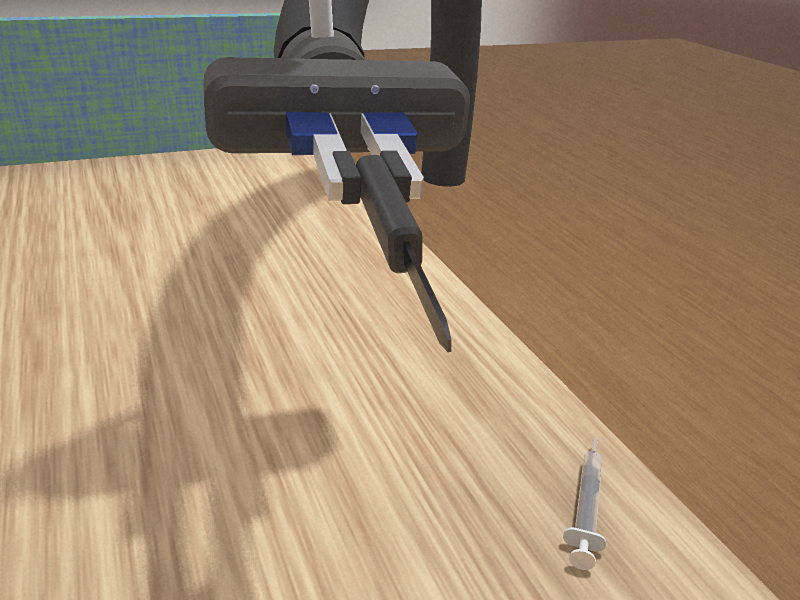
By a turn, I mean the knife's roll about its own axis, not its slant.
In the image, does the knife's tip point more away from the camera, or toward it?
Toward
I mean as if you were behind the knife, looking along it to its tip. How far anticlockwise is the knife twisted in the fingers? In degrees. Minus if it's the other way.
-6
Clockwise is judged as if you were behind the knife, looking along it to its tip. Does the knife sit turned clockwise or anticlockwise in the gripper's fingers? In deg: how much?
Clockwise, 6°
